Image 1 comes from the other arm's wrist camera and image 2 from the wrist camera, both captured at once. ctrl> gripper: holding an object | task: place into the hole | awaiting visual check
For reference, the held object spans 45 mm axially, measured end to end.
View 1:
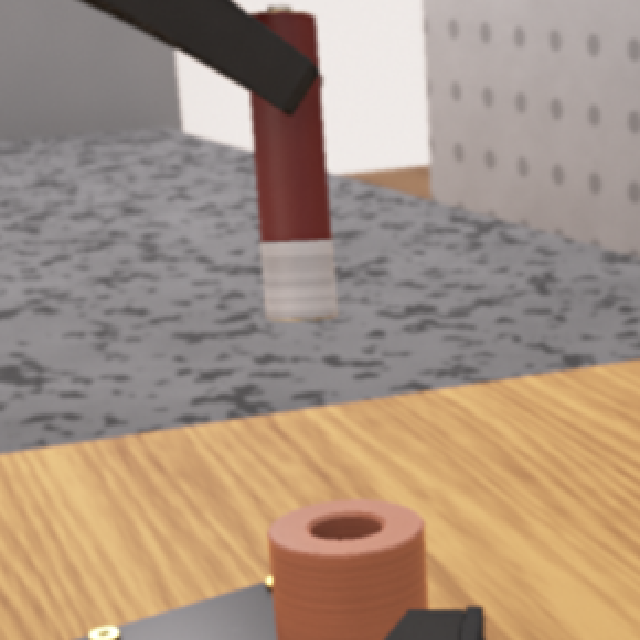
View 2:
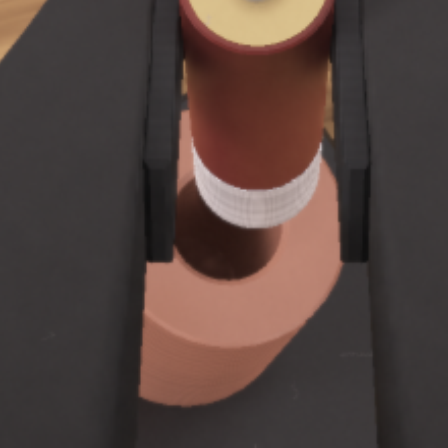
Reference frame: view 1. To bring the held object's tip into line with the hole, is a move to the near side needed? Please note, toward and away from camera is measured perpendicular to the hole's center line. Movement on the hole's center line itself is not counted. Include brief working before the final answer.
View 1: tip at (302, 318), hole at (346, 525)
View 2: tip at (257, 168), hole at (227, 222)
Let g be the gap along the axis, d the offset away from view 1's camera, and s the offset to the right in view 1
s ≈ -4.2 mm
In view 1 it looks 31.6 mm out along the axis: 0.93 g + 0.36 d = 31.6
In view 2 it looks -0.3 mm across the axis (right is positive): -0.82 d - 0.57 s = -0.3
Solving: g = 32.7 mm, d = 3.3 mm
Answer: yes
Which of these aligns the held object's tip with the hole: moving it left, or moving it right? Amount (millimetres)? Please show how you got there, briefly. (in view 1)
Tip at (302, 318), hole at (346, 525)
Gap along the axis ≈ 32.6 mm
Pushed straight in, it lands at (318, 520)
Its miss has a component of 27.3 px left
Scale that way ≈ 6.46 px/mm
Offset = 27.3 / 6.46 = 4.2 mm
Answer: right, 4.2 mm
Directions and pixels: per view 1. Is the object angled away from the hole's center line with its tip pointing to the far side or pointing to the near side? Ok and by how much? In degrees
near side, 10°
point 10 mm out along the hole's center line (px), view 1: (341, 465)
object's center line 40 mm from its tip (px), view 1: (281, 43)
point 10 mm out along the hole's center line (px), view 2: (245, 194)
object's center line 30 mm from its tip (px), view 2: (257, 49)
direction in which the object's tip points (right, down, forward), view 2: [0.00, 0.42, 0.91]
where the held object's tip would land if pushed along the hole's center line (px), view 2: (196, 265)
